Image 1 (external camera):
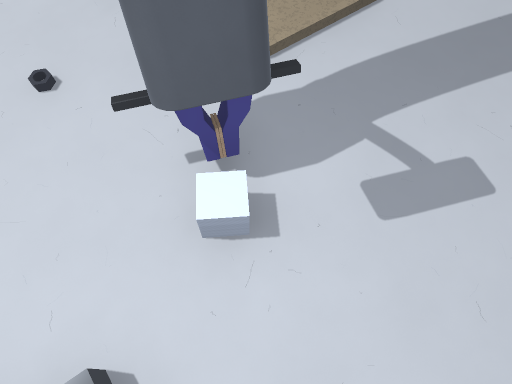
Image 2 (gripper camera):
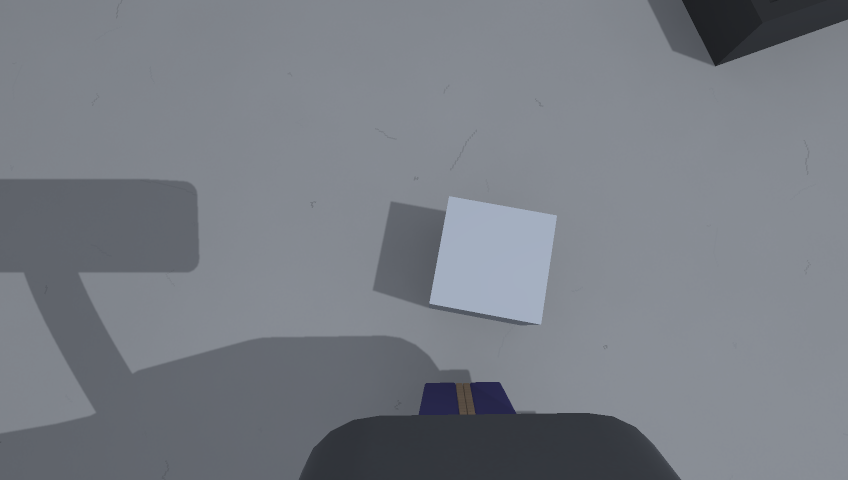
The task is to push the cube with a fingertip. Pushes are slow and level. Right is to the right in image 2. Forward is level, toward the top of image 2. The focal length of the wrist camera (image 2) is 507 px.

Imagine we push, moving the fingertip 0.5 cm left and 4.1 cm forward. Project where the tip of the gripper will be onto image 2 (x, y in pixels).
[444, 280]

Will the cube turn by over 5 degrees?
Yes
